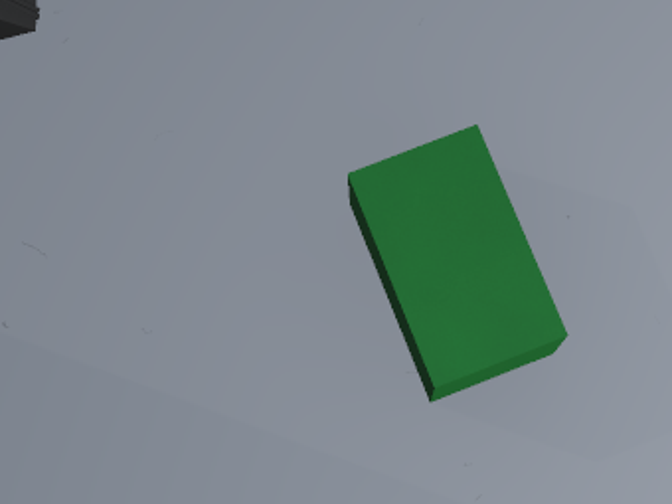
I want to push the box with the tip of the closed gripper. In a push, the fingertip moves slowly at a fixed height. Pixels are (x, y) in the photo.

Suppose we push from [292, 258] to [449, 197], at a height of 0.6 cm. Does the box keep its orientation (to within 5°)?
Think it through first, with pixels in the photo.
In the photo, it goes mostly right.
The center of mass is at [453, 266]. Projected to the push's height, it's at [451, 273].
The push's line passes above the center of mass.
Pushing right, above the center of mass, turns it clockwise.
Answer: No
